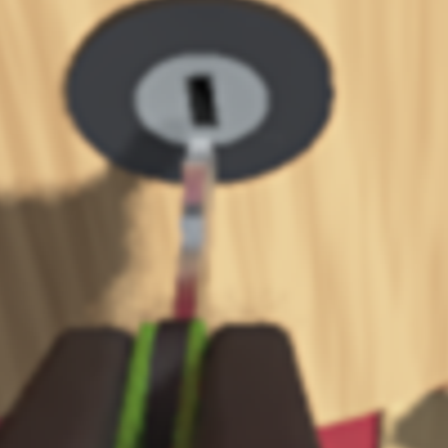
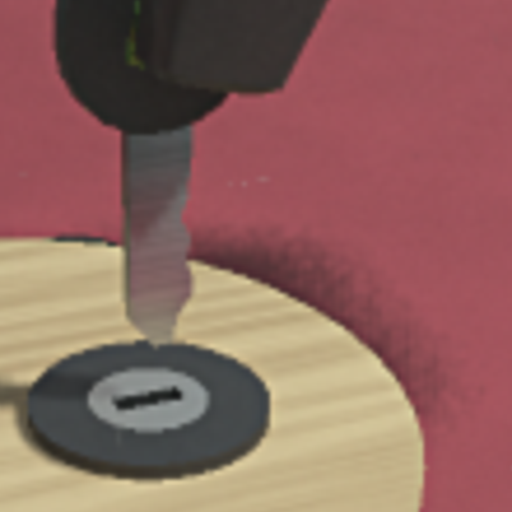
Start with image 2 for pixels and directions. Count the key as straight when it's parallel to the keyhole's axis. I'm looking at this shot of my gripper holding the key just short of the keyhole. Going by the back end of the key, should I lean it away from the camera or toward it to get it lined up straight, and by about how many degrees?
Toward the camera, 3.3°
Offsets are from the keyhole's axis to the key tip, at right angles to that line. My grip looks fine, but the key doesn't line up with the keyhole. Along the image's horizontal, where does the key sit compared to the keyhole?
To the right of it.
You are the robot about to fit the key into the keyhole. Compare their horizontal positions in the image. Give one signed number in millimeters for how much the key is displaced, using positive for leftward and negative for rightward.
-1 mm
